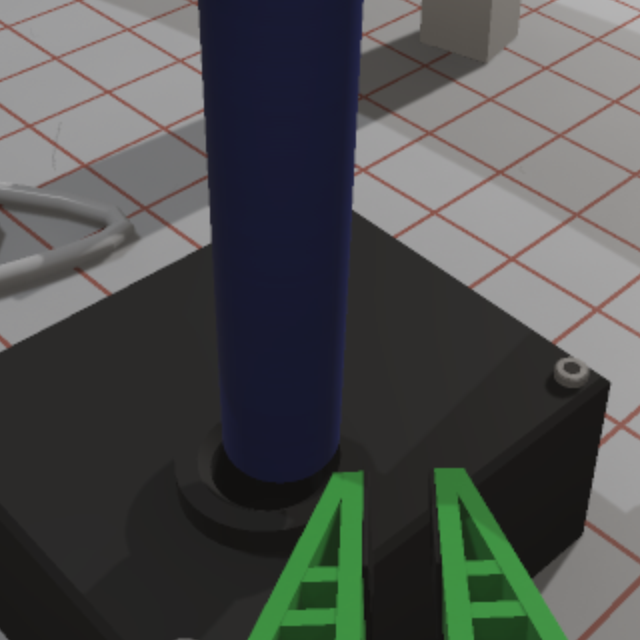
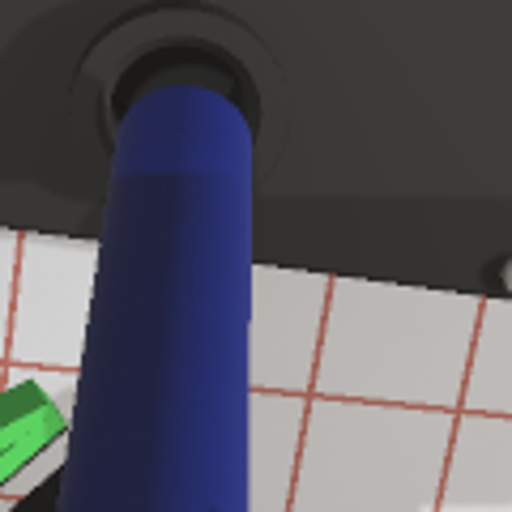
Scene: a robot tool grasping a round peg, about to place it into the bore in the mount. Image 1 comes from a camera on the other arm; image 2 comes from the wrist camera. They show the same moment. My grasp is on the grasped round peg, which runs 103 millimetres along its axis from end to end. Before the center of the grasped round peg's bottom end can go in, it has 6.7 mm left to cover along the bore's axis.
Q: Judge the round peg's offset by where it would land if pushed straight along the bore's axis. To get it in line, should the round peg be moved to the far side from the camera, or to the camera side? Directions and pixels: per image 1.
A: To the far side from the camera, 1 mm.
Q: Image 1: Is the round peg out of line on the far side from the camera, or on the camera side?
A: On the camera side, 1 mm.
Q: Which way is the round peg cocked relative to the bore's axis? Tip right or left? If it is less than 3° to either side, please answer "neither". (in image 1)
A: neither
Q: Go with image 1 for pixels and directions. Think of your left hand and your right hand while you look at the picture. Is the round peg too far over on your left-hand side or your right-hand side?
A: It's too far over on the right-hand side.
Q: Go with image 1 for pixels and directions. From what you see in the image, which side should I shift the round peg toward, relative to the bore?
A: The left
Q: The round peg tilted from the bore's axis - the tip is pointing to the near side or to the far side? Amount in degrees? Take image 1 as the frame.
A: 7° to the far side
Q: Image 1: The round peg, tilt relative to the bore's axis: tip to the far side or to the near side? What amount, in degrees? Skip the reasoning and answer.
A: 7° to the far side
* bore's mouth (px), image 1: (269, 456)
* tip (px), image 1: (281, 432)
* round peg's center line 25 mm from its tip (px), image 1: (281, 333)
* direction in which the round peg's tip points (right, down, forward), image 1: [-0.08, 0.71, 0.70]
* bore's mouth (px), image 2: (178, 115)
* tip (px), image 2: (184, 147)
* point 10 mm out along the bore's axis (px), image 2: (181, 139)
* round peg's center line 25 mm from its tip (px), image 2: (176, 235)
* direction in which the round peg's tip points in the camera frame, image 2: [0.04, -0.46, 0.89]
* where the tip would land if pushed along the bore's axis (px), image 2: (182, 130)
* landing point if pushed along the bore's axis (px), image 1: (282, 460)
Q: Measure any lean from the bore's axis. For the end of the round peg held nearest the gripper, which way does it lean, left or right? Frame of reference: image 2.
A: left
